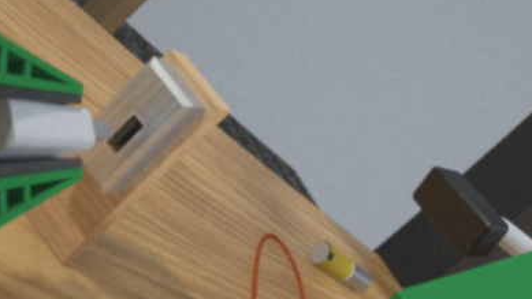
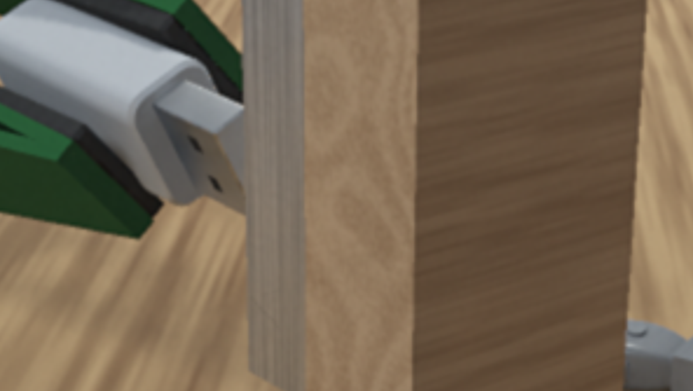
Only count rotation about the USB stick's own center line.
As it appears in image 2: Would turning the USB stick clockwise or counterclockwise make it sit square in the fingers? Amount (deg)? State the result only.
counterclockwise, 15°

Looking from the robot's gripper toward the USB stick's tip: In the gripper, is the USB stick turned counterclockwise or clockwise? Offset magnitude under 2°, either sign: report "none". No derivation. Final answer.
counterclockwise

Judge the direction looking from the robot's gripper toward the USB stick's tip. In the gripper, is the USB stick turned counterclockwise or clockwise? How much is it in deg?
counterclockwise, 15°

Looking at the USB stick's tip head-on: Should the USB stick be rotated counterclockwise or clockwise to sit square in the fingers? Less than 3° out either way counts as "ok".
counterclockwise
